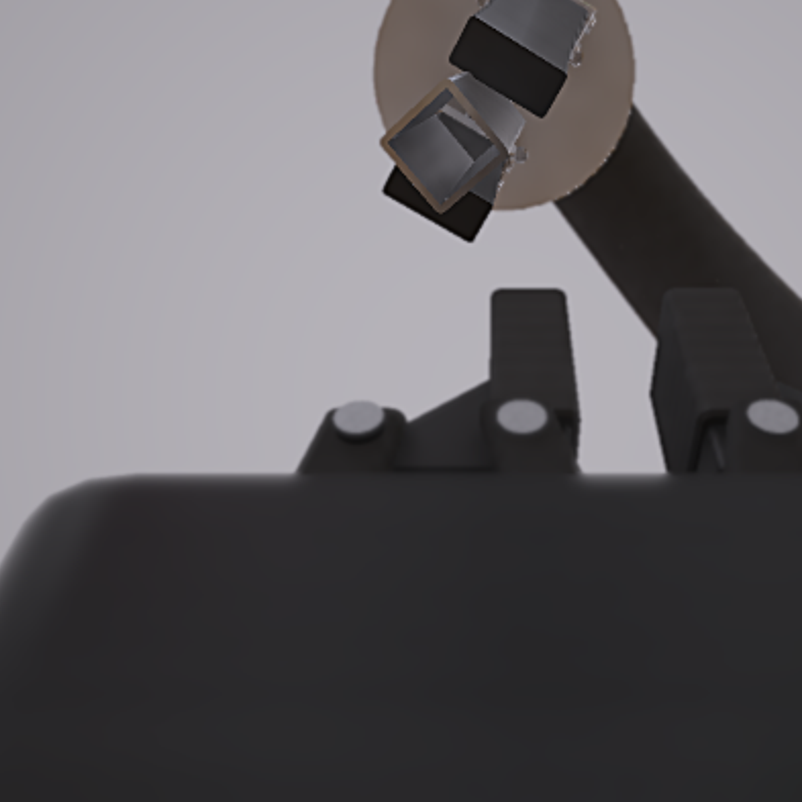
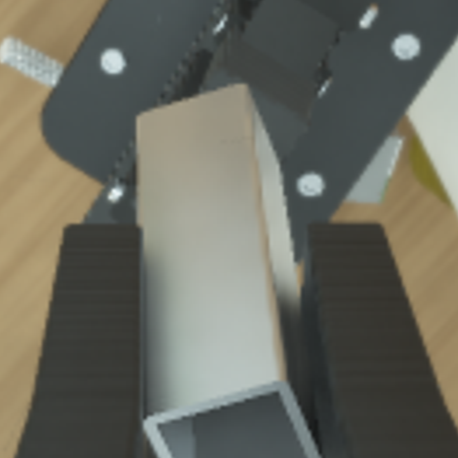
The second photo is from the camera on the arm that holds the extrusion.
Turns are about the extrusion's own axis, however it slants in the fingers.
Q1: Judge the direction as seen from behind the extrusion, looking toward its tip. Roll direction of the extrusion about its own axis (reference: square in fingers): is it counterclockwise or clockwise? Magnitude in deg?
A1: 20° counterclockwise

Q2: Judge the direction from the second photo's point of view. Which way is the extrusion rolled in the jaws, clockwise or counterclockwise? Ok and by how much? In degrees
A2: 20° counterclockwise

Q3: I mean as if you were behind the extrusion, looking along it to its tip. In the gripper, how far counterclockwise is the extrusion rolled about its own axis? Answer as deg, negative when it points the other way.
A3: 20
